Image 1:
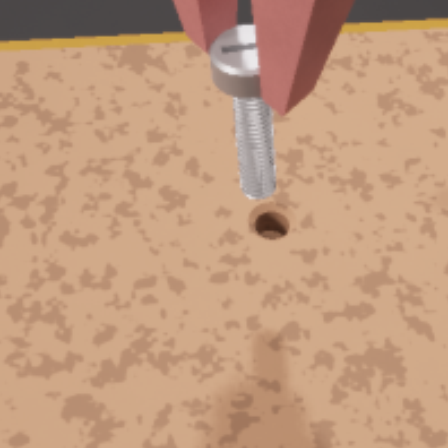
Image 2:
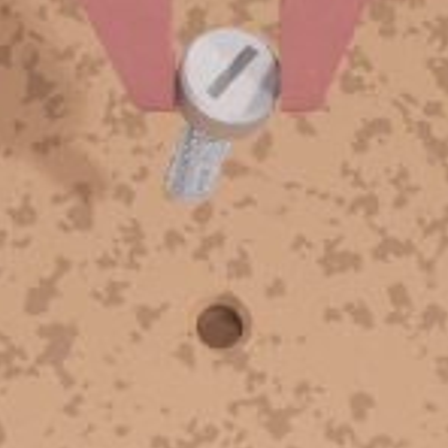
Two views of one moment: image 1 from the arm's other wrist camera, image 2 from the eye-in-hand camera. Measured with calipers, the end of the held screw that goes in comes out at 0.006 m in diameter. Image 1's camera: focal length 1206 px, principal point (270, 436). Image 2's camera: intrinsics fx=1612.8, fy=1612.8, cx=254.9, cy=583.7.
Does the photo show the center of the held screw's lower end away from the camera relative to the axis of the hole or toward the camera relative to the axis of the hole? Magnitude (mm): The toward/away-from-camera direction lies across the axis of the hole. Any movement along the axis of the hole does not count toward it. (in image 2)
10.1 mm away

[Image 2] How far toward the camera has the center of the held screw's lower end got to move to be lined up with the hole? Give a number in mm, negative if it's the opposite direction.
+10.1

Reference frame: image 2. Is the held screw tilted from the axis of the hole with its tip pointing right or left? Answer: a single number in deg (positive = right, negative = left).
-8.9
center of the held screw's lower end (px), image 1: (258, 188)
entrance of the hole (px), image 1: (272, 221)
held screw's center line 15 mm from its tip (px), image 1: (253, 116)
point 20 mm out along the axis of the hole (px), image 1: (279, 146)
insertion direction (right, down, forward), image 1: [-0.06, 0.48, 0.88]
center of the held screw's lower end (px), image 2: (187, 180)
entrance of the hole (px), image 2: (219, 323)
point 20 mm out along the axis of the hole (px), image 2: (226, 267)
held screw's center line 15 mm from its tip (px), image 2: (209, 125)
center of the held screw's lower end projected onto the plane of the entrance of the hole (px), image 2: (183, 251)
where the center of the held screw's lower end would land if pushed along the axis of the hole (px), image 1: (252, 269)

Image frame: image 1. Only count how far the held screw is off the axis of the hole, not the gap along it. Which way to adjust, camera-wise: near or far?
Far.

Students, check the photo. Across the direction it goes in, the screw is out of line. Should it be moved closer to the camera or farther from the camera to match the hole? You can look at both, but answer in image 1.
Farther
